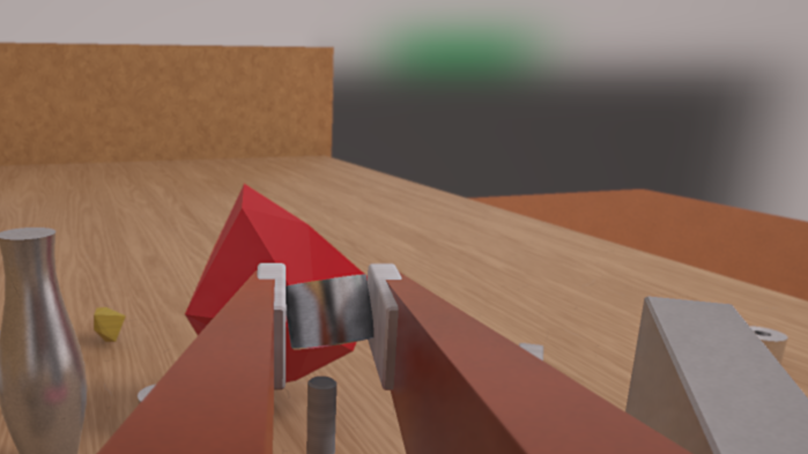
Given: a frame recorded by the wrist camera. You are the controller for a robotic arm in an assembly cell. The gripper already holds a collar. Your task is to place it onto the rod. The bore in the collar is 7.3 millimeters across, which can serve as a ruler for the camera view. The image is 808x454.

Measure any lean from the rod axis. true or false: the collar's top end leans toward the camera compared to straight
false
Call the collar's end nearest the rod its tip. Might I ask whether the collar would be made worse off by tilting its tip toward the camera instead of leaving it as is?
Yes
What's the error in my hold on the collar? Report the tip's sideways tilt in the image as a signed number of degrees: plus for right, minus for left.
10°
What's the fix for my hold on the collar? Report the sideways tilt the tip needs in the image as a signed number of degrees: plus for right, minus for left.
-10°
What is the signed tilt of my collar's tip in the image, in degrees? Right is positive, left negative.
10°
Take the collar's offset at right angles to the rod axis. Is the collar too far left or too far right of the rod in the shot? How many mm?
Right, 2.2 mm
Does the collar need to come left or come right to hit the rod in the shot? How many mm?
Left, 2.2 mm
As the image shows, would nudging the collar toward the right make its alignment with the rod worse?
Yes
